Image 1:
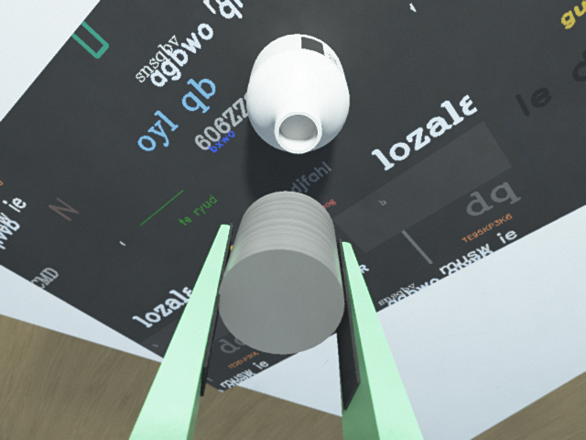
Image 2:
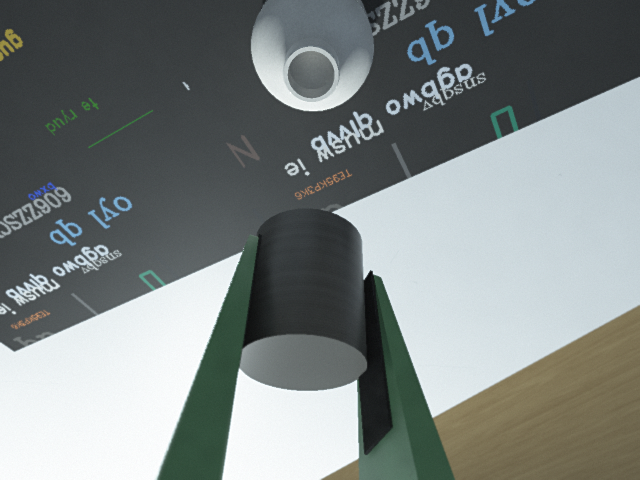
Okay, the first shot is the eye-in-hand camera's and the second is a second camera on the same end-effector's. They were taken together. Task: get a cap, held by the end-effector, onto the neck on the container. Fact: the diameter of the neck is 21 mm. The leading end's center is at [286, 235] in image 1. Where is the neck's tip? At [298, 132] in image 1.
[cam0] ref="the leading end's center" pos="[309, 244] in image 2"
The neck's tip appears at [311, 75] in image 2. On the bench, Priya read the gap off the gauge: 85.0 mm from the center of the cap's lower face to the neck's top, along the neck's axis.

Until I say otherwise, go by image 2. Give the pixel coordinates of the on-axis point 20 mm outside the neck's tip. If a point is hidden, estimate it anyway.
[310, 95]

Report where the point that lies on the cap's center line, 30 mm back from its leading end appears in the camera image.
[302, 362]

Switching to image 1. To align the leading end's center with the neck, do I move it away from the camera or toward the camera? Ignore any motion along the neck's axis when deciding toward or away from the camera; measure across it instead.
away

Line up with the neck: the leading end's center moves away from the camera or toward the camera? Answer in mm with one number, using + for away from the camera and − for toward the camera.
11.7

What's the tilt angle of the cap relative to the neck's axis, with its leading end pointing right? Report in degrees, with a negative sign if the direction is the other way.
1

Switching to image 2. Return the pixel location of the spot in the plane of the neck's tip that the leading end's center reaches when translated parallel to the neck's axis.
[314, 107]

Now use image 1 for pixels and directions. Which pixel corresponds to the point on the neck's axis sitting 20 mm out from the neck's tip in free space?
[298, 155]

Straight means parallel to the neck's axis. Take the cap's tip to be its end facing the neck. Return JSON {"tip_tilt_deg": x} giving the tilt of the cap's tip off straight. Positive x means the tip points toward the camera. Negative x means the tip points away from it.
{"tip_tilt_deg": -13}

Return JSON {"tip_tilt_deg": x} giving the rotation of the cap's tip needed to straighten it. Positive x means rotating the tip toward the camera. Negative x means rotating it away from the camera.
{"tip_tilt_deg": 13}

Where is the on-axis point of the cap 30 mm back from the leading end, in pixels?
[281, 302]

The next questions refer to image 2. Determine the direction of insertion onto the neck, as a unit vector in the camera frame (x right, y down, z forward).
[-0.01, -0.61, 0.79]

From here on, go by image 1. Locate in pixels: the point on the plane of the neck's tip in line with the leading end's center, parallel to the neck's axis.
[290, 107]
